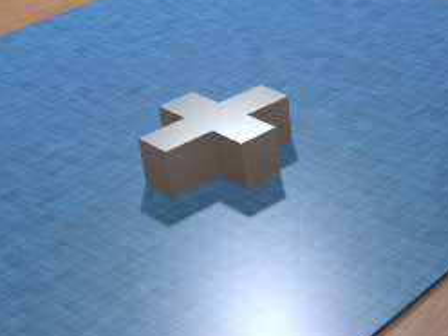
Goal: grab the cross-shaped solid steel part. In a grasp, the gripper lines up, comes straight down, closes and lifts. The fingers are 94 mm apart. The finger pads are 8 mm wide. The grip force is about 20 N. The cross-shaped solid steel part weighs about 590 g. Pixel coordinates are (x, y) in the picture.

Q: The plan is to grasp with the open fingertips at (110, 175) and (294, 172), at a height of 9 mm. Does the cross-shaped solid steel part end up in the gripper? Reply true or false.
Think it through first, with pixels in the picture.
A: Way in: clear.
The fingers overlap it by 18 mm from their tips.
They meet a corner or a slope.
That's too steep for friction to hold.
Answer: false
